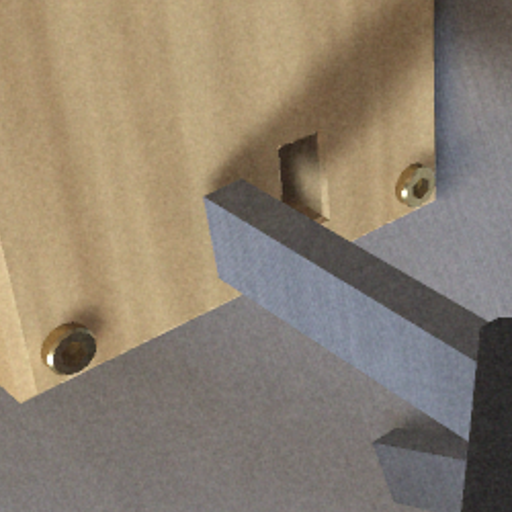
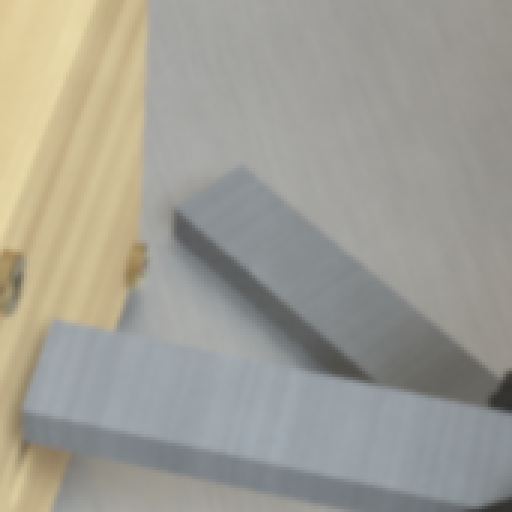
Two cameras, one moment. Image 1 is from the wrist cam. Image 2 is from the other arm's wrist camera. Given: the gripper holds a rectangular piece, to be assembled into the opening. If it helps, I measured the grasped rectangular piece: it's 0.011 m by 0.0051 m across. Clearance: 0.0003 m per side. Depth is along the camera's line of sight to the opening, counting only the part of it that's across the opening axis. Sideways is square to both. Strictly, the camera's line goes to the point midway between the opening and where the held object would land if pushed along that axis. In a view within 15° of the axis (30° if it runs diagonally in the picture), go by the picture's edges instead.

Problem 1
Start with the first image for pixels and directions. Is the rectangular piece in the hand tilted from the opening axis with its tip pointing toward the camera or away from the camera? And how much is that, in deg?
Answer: 1 deg away

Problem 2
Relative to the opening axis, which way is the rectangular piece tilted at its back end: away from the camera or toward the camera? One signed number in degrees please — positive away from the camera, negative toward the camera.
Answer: -1

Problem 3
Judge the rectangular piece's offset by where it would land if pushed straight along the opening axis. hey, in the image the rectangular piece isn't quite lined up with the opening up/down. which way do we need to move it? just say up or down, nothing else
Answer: up

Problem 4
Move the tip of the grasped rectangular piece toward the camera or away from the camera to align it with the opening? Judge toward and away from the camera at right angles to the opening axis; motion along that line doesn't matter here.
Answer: away

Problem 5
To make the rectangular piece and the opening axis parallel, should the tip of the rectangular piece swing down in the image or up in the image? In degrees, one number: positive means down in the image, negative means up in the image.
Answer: -1

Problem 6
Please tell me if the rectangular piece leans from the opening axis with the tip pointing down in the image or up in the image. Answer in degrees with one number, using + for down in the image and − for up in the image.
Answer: 1

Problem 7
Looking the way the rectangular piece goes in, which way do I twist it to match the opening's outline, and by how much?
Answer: Clockwise, 3°

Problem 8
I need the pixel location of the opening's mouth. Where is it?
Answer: [304, 185]

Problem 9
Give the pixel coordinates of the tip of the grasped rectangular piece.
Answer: [229, 228]

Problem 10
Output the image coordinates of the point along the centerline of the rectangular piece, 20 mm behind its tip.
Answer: [346, 300]

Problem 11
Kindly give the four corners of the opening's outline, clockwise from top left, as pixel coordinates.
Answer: [281, 150], [320, 134], [325, 217], [288, 235]

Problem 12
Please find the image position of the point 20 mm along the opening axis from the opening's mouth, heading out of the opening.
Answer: [419, 253]

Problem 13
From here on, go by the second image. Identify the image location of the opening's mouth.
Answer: [28, 446]

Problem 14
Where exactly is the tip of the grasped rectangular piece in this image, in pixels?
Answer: [38, 379]

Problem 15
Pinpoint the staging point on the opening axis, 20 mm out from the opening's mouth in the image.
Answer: [223, 491]

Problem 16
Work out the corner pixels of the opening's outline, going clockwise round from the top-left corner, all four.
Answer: [44, 384], [45, 418], [12, 508], [11, 475]

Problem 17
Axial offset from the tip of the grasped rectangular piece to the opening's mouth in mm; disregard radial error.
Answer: 1.3 mm

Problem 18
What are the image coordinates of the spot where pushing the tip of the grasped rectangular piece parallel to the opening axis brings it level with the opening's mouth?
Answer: [24, 376]

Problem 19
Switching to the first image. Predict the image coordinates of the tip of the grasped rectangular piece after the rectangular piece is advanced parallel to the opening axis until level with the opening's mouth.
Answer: [222, 224]

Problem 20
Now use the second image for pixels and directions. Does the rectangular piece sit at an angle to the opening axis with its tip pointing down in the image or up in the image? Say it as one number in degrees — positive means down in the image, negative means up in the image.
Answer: 1

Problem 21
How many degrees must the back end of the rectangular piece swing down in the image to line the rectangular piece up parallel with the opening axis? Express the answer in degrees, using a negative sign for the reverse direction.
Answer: 1
